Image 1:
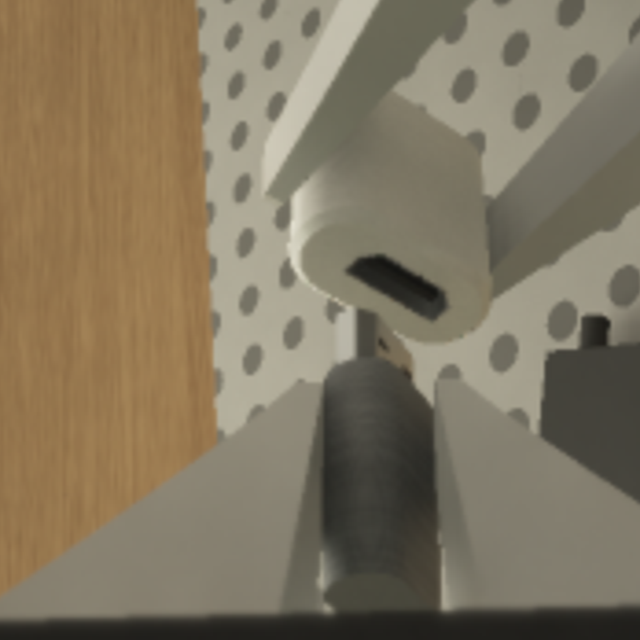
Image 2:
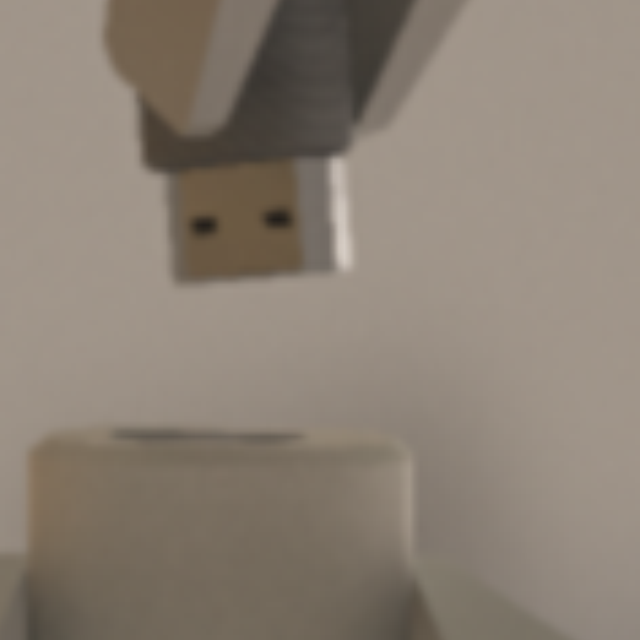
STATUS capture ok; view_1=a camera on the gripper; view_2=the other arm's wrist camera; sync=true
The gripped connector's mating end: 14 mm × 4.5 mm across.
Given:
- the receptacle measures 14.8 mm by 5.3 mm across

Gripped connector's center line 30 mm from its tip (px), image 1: (382,543)

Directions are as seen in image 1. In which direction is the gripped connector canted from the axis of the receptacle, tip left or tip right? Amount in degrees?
Left, 1 degree
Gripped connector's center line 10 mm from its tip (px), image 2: (247,149)
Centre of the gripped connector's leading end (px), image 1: (379,338)
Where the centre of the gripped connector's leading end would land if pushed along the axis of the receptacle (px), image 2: (254,437)
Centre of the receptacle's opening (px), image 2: (207,437)

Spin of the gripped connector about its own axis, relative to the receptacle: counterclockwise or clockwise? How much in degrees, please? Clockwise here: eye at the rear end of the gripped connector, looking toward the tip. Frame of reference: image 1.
Clockwise, 24 degrees

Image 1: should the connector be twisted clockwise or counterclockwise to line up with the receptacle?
counterclockwise
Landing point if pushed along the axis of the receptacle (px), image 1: (379,273)
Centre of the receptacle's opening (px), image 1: (401,285)

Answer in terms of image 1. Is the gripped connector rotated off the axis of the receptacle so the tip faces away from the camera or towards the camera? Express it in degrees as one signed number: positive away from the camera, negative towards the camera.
-7

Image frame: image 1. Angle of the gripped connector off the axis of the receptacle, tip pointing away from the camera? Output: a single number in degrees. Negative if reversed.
-7

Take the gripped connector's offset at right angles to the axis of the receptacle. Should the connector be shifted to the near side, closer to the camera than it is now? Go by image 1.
No
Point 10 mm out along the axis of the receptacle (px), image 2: (209,308)
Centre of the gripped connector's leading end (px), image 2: (256,278)
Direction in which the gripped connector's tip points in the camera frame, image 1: [-0.03, -0.73, 0.68]
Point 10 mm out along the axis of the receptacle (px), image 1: (402,337)

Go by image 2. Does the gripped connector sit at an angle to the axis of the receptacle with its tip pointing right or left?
Right

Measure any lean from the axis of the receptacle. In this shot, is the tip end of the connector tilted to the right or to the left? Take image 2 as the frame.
It's tilted to the right.
